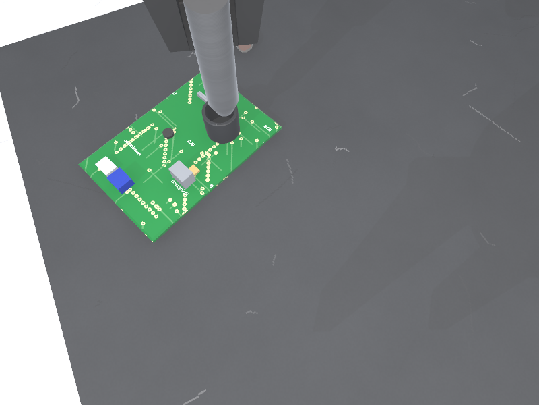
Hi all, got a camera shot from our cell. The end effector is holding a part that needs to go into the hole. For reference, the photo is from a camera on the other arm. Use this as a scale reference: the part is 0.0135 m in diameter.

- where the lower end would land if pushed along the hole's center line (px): (225, 114)
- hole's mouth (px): (219, 110)
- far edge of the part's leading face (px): (223, 101)
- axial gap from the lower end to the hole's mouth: 4 mm
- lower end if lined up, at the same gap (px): (218, 105)
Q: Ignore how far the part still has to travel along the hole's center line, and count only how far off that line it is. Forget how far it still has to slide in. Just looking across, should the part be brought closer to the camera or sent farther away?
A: farther away
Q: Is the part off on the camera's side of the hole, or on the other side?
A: the camera's side
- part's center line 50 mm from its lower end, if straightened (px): (208, 11)
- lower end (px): (224, 108)
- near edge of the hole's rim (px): (221, 122)
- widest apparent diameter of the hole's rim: 30 px
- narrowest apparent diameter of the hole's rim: 24 px
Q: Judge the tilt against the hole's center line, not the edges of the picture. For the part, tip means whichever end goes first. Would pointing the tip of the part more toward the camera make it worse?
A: No
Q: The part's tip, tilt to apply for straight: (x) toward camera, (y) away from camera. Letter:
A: x
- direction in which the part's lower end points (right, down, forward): [-0.03, 0.31, 0.95]
